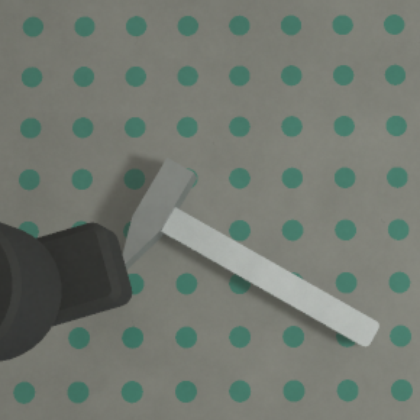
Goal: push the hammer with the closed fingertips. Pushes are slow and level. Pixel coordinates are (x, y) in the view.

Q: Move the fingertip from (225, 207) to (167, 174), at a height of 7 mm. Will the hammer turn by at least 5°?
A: Yes.
